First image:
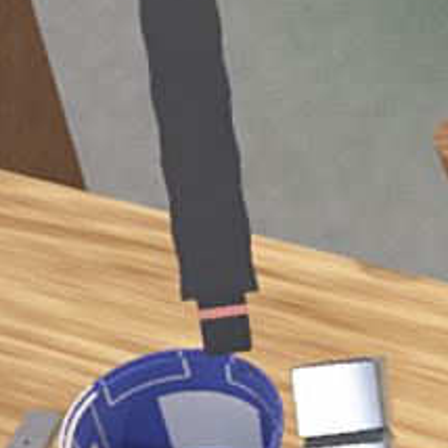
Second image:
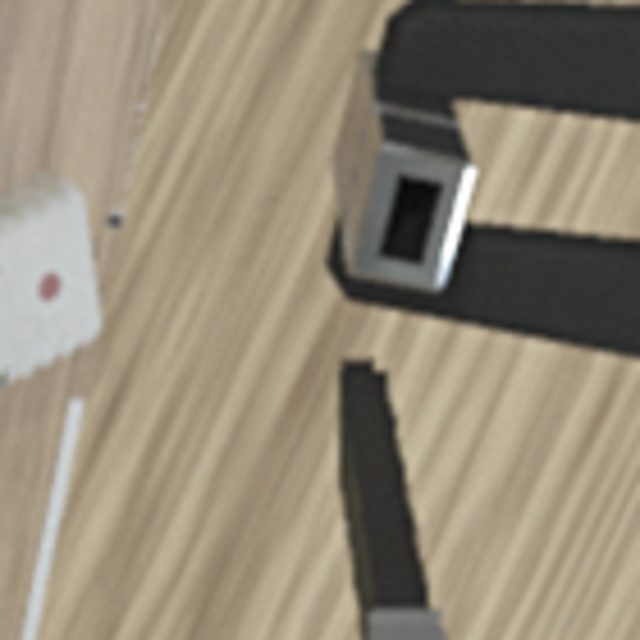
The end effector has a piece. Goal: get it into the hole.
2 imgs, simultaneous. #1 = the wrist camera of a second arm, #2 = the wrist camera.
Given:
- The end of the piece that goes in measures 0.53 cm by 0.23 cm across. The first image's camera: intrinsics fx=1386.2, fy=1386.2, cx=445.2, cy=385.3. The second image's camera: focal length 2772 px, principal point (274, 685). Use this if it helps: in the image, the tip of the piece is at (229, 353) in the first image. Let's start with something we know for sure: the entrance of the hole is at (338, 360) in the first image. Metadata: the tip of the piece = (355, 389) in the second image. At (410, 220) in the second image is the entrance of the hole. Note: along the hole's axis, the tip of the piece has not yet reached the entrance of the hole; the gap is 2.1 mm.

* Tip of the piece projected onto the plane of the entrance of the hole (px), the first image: (231, 373)
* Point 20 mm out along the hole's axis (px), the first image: (315, 175)
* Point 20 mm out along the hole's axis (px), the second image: (435, 331)
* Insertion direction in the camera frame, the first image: [0.12, 0.99, 0.06]
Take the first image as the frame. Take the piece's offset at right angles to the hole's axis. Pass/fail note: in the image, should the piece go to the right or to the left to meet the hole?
To the right
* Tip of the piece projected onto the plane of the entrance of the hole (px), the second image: (354, 377)
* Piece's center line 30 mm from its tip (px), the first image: (189, 78)
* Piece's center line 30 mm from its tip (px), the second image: (390, 594)
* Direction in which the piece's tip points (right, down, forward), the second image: [-0.04, -0.51, 0.86]
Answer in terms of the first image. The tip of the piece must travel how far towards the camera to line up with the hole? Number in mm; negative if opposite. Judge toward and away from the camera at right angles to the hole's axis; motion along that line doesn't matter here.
3.7
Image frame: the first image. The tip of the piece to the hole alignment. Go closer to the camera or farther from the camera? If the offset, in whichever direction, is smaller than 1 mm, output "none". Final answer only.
Closer
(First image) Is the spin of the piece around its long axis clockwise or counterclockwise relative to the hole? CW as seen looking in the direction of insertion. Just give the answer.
Counterclockwise
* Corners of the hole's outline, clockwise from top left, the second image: (399, 174), (443, 183), (421, 265), (378, 256)
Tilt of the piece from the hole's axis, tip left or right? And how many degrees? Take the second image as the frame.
Left, 0.3 degrees
